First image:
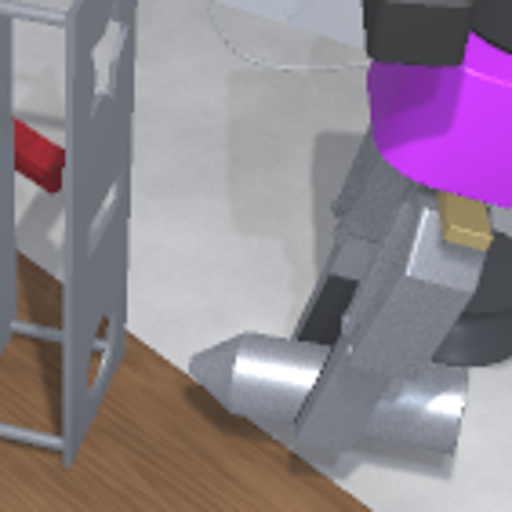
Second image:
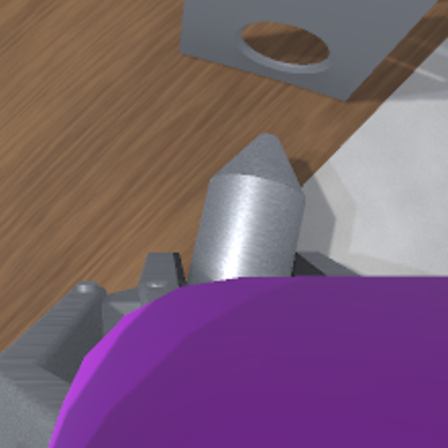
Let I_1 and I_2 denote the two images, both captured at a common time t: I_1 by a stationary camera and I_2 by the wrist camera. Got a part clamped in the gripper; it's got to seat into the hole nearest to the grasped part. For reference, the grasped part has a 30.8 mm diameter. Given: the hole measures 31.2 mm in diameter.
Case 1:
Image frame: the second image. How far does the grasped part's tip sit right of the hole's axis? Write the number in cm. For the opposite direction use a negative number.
+0.22

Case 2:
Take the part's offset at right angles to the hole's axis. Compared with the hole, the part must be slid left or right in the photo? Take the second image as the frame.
Left

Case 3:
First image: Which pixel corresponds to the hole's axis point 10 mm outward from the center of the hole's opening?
(127, 358)

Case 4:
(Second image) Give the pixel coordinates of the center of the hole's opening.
(284, 49)

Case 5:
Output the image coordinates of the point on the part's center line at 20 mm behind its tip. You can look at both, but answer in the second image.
(256, 195)

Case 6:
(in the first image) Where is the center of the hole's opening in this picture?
(101, 352)

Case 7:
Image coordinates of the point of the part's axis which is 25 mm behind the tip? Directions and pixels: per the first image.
(256, 375)

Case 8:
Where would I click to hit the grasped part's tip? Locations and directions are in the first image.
(191, 363)

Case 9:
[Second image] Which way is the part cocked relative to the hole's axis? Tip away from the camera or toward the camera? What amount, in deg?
1.5° away

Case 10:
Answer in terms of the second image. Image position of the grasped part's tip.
(269, 137)

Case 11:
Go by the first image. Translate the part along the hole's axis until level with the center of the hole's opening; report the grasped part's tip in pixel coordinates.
(103, 343)

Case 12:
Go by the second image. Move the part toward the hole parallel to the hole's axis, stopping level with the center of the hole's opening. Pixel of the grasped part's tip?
(291, 47)

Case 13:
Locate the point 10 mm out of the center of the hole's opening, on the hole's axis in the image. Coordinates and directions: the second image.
(277, 74)

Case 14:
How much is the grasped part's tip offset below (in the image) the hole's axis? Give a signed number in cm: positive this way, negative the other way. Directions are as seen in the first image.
-0.33
